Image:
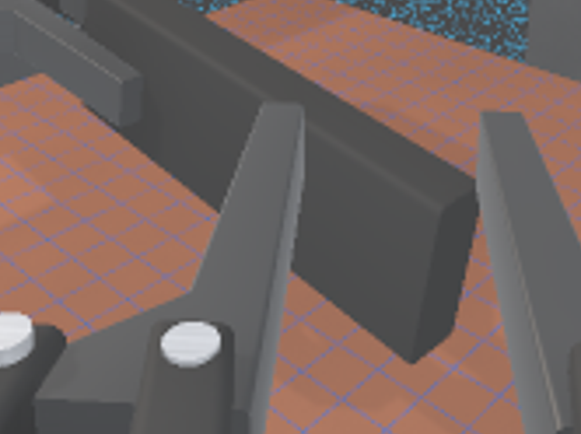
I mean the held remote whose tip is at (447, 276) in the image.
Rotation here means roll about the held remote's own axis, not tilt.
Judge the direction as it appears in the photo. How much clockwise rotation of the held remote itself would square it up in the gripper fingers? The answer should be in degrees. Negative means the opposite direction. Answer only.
0.0

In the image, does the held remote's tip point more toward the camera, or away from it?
Toward

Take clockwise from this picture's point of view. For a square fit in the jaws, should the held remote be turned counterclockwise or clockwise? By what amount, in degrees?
0.0°

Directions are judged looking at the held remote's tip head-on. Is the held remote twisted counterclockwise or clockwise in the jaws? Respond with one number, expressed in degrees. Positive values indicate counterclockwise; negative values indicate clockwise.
0.0

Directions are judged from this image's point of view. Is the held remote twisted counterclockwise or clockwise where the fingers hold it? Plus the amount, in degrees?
0.0°
